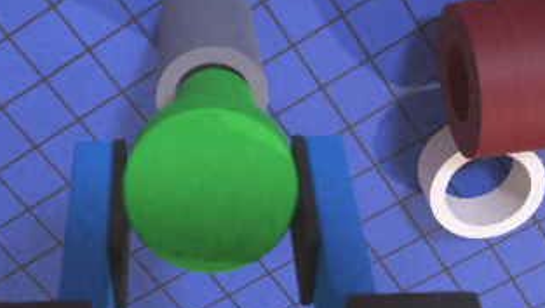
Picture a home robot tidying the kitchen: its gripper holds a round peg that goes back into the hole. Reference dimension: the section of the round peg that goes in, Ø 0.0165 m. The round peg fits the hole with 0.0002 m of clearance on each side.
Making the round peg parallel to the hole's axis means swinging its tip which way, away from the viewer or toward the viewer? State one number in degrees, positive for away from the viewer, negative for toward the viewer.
-12
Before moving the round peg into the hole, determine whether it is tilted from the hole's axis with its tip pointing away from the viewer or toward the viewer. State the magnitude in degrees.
Away, 12°
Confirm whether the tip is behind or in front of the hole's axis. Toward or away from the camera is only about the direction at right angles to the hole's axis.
In front
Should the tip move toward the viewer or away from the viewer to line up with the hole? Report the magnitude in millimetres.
Away, 3.8 mm
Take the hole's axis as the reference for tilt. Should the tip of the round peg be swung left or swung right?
It should be swung left.
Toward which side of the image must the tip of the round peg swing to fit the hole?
Left
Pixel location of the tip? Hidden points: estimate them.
(214, 106)
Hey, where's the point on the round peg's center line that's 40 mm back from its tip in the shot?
(211, 172)
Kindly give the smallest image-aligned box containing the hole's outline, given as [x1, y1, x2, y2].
[173, 63, 251, 132]
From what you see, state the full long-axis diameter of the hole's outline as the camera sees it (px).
78 px
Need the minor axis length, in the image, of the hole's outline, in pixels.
69 px
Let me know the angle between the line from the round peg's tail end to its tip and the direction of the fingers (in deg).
25°
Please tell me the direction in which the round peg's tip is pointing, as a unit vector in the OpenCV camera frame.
[0.04, -0.30, 0.95]
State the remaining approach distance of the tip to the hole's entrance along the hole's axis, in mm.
11.2 mm
